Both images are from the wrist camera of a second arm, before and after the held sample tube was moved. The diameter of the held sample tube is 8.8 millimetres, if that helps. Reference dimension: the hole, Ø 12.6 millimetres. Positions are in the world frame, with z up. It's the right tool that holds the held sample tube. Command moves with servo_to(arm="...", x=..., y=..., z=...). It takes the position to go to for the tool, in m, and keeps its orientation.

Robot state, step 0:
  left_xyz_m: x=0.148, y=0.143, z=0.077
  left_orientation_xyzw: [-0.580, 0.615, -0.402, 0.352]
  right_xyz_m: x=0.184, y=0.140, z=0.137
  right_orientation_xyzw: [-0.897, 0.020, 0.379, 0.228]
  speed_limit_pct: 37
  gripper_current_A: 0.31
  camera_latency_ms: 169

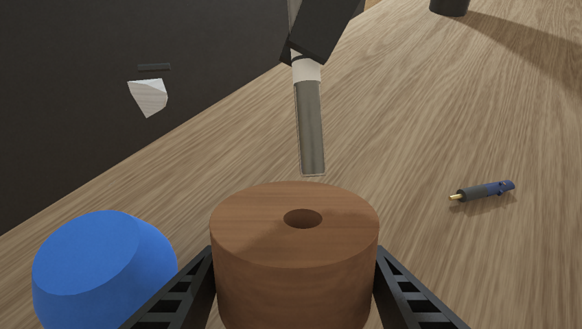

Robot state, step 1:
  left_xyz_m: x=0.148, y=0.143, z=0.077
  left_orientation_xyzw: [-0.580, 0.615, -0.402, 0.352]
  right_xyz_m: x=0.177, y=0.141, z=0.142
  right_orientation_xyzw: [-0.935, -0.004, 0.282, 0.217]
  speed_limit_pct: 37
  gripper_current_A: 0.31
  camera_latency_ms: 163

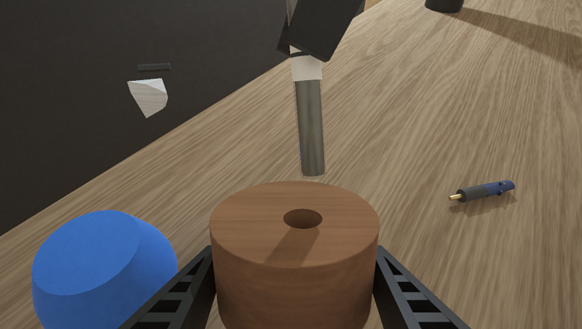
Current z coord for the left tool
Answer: 0.077 m
